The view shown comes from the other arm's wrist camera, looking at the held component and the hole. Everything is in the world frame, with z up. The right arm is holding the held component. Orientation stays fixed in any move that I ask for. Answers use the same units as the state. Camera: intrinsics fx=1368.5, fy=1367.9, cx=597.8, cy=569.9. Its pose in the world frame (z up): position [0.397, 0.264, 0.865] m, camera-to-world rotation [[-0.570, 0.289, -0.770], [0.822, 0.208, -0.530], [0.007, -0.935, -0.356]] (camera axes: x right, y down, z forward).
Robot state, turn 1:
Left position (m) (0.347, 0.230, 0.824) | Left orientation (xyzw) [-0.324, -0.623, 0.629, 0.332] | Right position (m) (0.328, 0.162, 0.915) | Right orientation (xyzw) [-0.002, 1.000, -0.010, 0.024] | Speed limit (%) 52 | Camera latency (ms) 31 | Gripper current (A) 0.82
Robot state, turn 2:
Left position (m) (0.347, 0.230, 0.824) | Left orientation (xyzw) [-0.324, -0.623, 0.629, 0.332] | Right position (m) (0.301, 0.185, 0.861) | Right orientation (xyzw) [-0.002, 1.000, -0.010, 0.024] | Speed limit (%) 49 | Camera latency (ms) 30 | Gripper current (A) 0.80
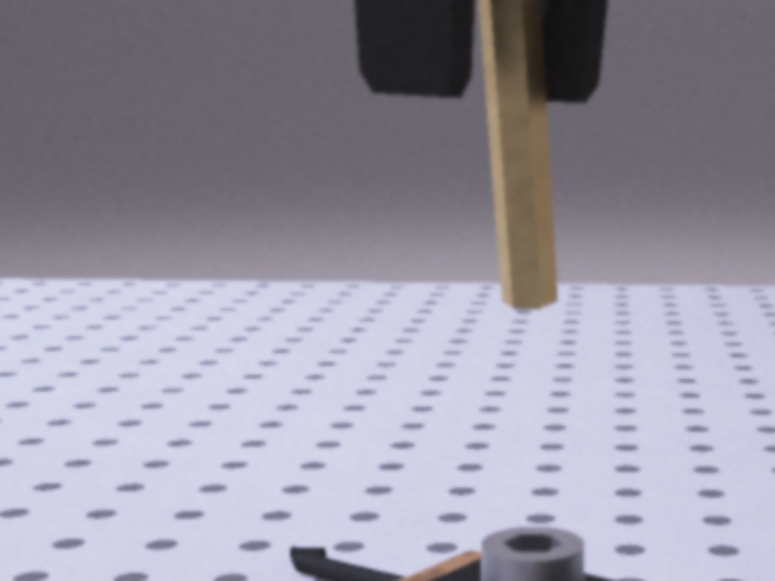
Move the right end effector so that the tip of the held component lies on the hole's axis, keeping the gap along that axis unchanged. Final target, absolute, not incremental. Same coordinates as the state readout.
(0.301, 0.185, 0.861)
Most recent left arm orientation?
[-0.324, -0.623, 0.629, 0.332]
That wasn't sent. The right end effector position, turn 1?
(0.328, 0.162, 0.915)
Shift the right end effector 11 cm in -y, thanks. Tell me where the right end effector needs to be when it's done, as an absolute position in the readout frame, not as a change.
(0.301, 0.075, 0.861)
